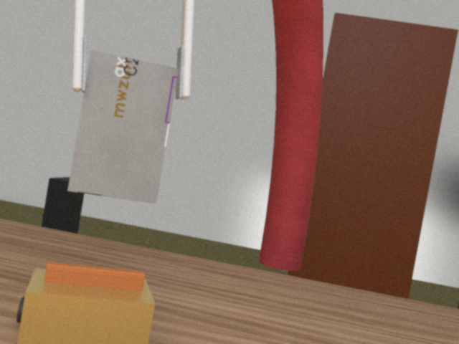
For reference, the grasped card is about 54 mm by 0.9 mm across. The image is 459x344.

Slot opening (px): [97, 268]
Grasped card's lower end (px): [113, 197]
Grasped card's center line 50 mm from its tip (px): [126, 117]
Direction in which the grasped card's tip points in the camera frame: [-0.17, 0.99, 0.01]
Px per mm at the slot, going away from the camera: 0.4
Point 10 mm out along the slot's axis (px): [99, 252]
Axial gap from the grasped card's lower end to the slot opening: 46.0 mm
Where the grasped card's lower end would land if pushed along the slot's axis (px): [100, 270]
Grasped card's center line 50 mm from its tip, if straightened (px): [126, 117]

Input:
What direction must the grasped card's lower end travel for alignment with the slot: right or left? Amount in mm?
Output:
Left, 2.5 mm

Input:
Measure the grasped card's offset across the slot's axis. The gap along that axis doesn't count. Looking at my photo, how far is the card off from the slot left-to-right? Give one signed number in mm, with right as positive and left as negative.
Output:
+2.5 mm

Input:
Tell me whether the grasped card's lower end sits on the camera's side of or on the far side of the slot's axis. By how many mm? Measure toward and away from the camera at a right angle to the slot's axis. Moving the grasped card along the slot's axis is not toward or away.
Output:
Can't tell exactly from this view: somewhere between 12.0 mm to the camera's side and 1.0 mm to the camera's side. A closer look or another angle would help.

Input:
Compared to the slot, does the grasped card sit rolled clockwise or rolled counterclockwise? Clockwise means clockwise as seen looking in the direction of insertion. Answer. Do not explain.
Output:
Counterclockwise
